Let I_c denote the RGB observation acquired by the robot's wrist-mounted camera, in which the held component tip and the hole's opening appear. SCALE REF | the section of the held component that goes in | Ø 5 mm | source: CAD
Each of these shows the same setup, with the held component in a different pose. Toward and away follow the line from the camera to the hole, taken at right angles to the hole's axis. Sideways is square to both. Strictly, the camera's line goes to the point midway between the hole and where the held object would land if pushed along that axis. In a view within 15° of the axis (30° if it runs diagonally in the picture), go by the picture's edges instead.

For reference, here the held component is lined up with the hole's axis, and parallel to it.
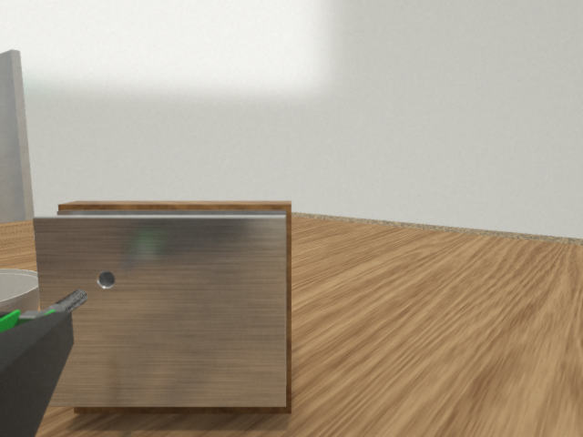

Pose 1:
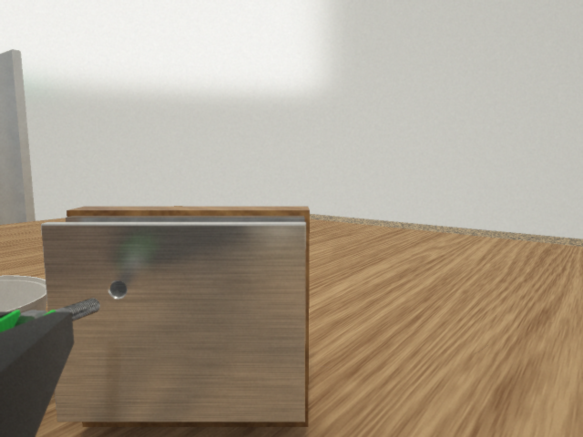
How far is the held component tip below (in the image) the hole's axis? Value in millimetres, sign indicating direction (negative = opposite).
1
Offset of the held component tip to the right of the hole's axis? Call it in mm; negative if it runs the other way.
-3
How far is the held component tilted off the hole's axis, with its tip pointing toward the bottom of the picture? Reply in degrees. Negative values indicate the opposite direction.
6.9
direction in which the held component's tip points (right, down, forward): [0.16, -0.02, 0.99]

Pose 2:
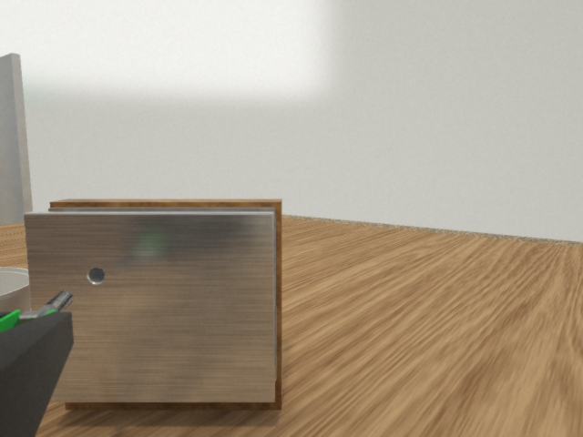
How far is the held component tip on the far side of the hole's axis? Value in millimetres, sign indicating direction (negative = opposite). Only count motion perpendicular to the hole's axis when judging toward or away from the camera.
1
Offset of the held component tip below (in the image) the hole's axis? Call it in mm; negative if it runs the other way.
1
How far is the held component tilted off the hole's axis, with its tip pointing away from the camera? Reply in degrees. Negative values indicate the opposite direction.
8.7
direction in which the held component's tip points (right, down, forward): [-0.17, -0.13, 0.98]

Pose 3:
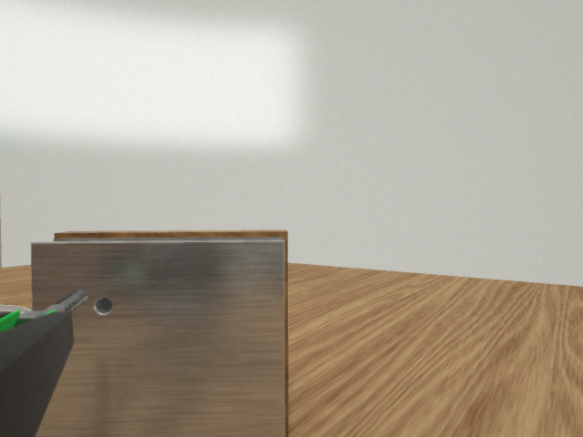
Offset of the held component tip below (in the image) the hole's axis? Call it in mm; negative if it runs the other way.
-7
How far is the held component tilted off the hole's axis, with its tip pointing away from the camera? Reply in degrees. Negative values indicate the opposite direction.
-6.1
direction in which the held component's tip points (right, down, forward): [0.00, -0.14, 0.99]

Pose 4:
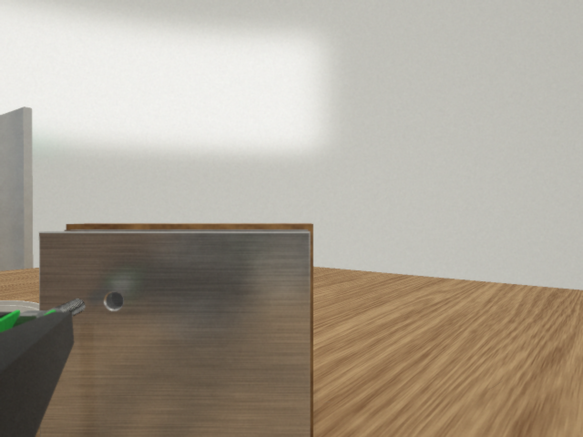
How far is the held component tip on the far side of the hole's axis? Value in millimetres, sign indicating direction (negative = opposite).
9
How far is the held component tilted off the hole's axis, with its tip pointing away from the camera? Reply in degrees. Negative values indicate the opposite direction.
1.8
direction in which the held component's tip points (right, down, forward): [-0.03, -0.01, 1.00]

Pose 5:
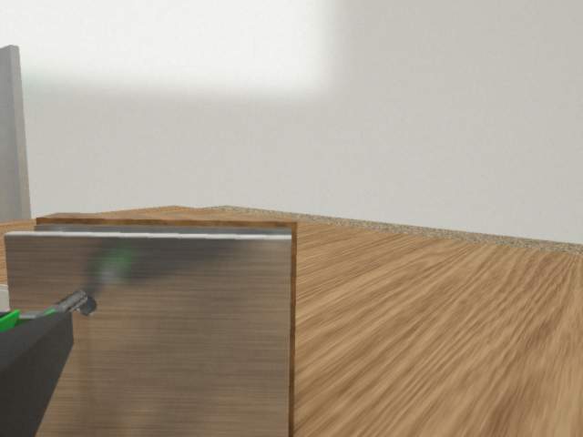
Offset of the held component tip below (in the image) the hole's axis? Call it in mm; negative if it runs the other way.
-3
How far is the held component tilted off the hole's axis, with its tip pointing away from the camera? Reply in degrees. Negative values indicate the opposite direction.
0.5
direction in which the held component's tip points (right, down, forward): [0.00, -0.12, 0.99]

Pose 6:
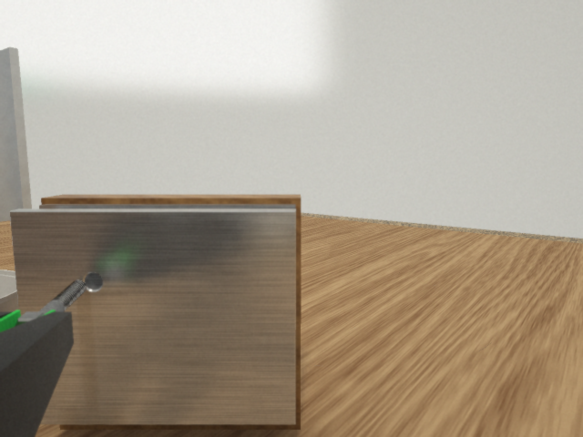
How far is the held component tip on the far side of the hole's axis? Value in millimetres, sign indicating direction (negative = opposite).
4
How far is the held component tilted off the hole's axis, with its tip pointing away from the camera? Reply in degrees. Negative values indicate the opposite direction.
-4.4
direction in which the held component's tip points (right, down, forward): [0.00, -0.28, 0.96]

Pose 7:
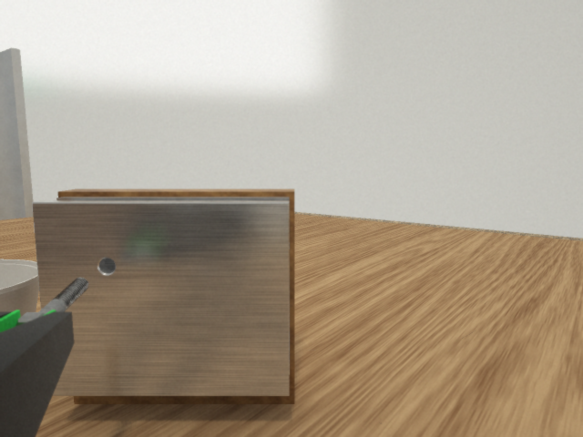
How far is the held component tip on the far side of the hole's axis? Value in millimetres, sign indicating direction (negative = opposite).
1
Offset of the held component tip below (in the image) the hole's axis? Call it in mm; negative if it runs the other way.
1
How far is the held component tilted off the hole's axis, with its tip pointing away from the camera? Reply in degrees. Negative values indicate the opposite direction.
-7.1
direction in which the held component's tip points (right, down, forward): [0.03, -0.32, 0.95]
